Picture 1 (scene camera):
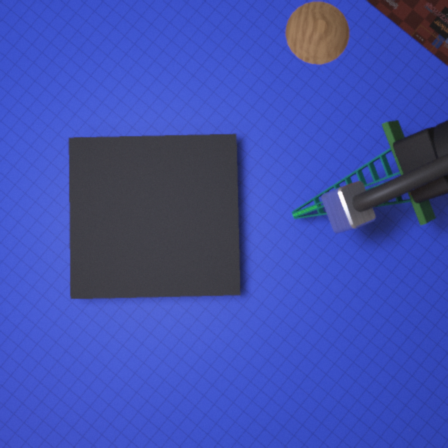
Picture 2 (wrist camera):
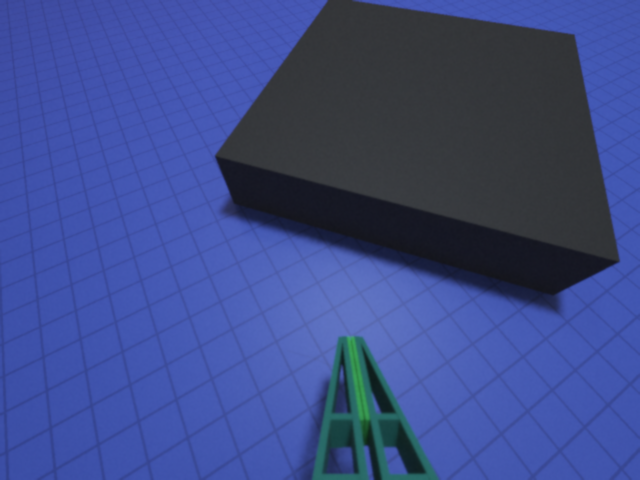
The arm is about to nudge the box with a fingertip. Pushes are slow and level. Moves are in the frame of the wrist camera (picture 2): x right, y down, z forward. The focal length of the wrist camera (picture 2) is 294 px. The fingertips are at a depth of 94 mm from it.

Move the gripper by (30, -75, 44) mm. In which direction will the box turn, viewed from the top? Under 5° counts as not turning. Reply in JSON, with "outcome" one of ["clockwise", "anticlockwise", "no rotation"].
{"outcome": "no rotation"}

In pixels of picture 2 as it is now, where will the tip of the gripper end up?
(403, 153)
